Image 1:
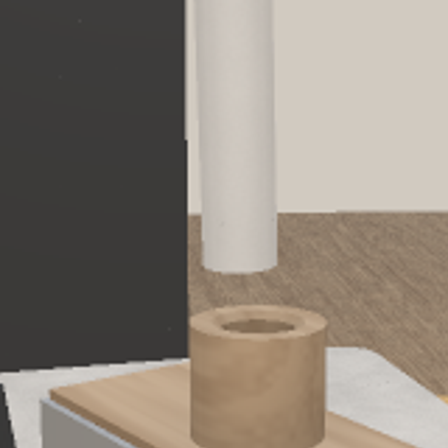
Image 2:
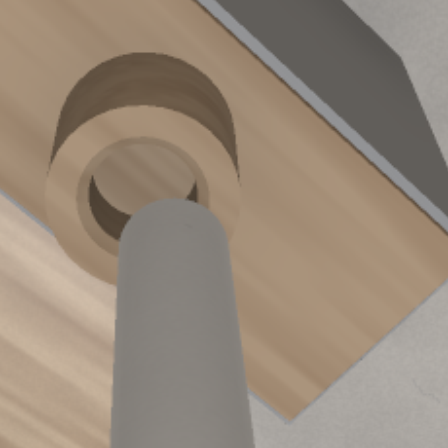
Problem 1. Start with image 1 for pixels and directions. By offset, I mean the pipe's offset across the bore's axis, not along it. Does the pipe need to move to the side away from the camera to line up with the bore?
No

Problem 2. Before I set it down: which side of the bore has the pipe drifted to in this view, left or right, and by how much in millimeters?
Left, 3.0 millimeters

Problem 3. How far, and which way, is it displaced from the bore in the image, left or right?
3.0 mm left

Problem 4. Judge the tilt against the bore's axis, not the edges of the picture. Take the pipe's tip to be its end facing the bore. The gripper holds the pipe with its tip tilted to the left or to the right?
The tip is tilted to the right.

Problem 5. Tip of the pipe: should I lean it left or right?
Left.

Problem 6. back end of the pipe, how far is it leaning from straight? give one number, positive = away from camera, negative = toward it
-2°
